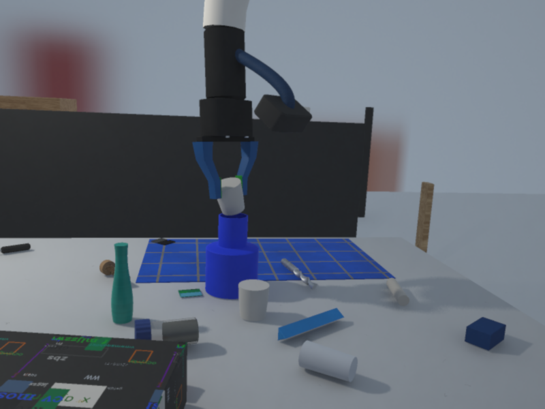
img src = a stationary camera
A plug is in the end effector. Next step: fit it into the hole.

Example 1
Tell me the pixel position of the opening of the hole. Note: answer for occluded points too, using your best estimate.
[233, 215]
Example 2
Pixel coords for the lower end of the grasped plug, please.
[233, 209]
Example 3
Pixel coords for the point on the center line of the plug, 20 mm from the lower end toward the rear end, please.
[229, 195]
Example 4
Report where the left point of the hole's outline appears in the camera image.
[220, 215]
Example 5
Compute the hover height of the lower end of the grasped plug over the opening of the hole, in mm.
6
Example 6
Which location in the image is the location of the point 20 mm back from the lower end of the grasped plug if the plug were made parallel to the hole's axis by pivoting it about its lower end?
[233, 193]
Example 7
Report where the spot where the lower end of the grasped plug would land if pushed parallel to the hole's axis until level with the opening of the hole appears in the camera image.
[233, 214]
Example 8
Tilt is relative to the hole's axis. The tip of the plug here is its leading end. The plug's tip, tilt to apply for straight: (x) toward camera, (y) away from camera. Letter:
x
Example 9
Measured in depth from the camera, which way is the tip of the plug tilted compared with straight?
Away from the camera
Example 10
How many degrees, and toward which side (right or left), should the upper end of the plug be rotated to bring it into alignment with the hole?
14° to the right
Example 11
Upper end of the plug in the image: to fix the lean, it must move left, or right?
right
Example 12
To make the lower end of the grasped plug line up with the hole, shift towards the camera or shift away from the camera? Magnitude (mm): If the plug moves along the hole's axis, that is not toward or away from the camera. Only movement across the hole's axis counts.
Unclear from this view: probably between 17 mm towards and 6 mm away. I'd look again from closer, or from another side.
